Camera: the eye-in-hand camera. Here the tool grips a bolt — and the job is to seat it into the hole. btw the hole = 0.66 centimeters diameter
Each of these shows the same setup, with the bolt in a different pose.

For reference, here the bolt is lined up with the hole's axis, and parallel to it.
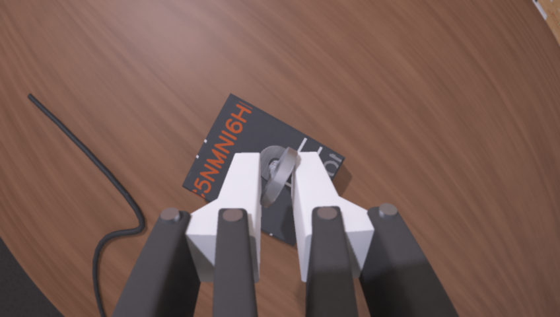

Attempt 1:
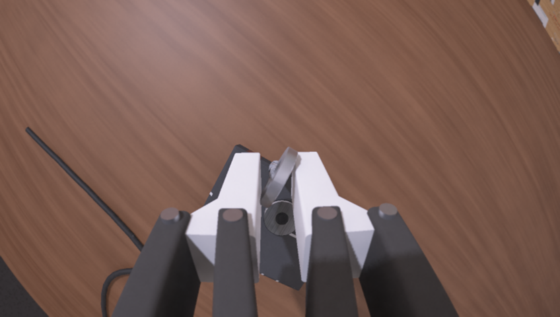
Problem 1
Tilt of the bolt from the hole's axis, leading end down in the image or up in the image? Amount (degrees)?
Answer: 0°
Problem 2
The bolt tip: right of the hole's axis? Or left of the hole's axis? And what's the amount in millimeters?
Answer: Left, 3 mm
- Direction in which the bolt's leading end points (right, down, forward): [-0.03, -0.08, 1.00]

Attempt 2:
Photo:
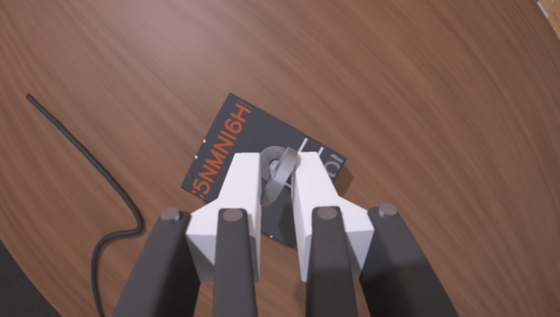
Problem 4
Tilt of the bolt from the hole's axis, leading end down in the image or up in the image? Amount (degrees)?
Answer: 0°
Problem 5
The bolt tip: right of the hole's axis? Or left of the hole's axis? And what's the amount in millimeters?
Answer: 0 mm
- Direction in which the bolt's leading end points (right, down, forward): [-0.03, -0.08, 1.00]

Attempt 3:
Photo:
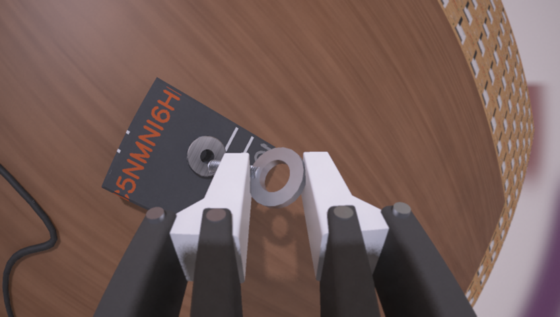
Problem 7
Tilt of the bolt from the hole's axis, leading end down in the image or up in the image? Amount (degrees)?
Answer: Up, 2°
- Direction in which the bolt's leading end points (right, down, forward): [-0.84, -0.10, 0.54]

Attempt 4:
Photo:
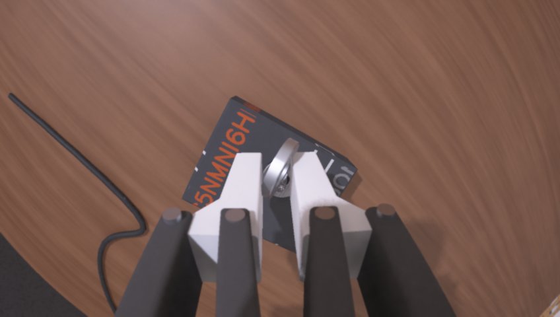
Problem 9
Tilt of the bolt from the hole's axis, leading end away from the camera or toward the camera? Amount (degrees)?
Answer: Away, 32°
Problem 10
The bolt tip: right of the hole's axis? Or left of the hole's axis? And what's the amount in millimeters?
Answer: Left, 2 mm
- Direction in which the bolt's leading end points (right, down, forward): [-0.01, 0.27, 0.96]

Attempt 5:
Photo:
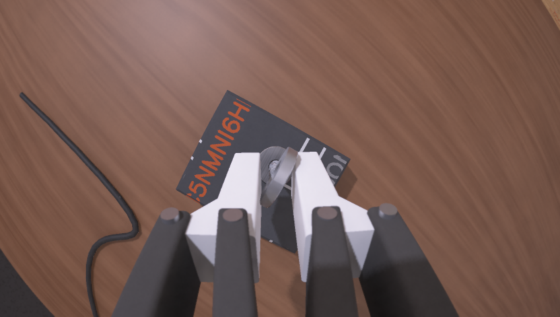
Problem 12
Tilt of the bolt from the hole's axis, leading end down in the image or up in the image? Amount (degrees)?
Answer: 0°
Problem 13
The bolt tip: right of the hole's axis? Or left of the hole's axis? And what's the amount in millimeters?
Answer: 0 mm
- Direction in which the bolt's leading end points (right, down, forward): [-0.03, -0.08, 1.00]

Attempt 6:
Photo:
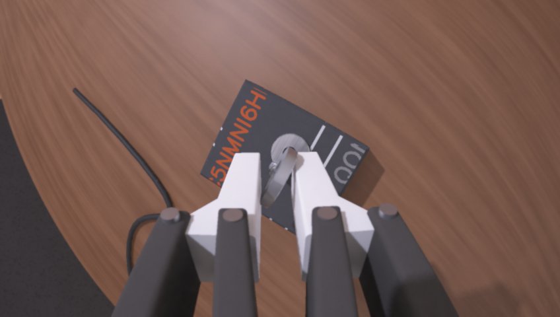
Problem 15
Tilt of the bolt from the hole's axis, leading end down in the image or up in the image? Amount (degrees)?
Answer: Down, 2°
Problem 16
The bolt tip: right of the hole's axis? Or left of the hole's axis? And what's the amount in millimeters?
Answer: Left, 5 mm
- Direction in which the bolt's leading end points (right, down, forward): [-0.03, -0.08, 1.00]
